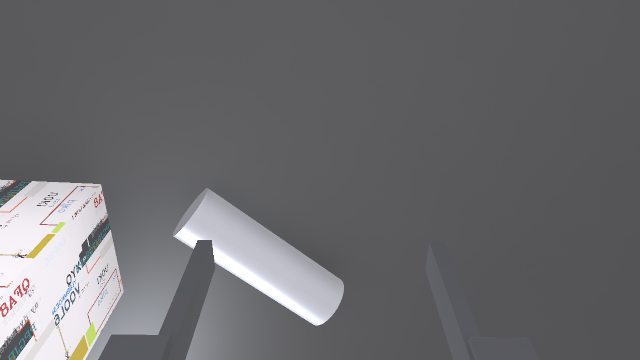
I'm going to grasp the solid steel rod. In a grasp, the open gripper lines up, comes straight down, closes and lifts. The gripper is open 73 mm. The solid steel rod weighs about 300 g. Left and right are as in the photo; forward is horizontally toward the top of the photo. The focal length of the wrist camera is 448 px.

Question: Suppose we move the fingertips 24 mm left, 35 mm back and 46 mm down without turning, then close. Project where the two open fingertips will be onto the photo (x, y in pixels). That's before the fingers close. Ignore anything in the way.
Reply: (191, 252) and (347, 254)

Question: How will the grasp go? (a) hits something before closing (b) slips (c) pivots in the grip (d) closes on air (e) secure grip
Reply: e
